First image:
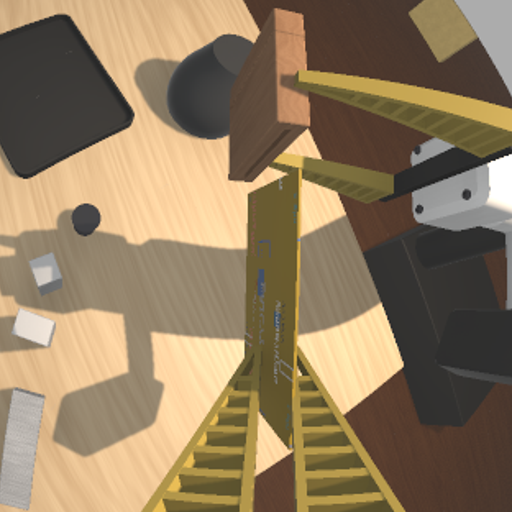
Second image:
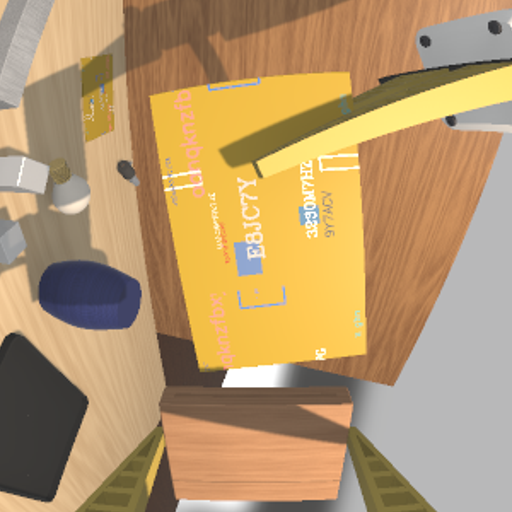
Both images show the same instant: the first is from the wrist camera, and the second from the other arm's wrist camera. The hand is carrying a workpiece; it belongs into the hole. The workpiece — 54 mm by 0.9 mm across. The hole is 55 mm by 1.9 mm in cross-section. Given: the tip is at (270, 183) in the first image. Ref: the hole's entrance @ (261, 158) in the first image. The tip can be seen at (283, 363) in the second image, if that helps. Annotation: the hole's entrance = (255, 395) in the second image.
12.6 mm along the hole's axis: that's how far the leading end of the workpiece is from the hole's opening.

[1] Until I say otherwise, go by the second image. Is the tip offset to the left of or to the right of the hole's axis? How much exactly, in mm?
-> 8.7 mm right
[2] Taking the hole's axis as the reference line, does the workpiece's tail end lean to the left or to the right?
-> Left
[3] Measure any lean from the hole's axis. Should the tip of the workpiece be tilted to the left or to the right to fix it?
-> The tip should be tilted to the left.
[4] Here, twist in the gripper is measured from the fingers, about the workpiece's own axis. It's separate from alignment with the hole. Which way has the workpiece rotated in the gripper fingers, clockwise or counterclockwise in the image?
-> Clockwise
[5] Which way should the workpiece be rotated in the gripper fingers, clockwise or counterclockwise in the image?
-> Counterclockwise
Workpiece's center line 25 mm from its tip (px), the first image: (268, 254)
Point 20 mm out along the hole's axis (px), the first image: (262, 208)
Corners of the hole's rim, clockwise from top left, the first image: (284, 129), (290, 130), (245, 178), (241, 178)
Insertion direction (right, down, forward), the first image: [-0.01, -0.99, 0.11]
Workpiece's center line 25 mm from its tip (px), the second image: (275, 289)
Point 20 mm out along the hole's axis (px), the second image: (255, 342)
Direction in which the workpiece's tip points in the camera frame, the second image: [0.12, 0.89, 0.44]
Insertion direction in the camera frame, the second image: [0.00, 0.90, 0.44]
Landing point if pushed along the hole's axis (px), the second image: (281, 396)
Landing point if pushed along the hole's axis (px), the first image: (269, 150)
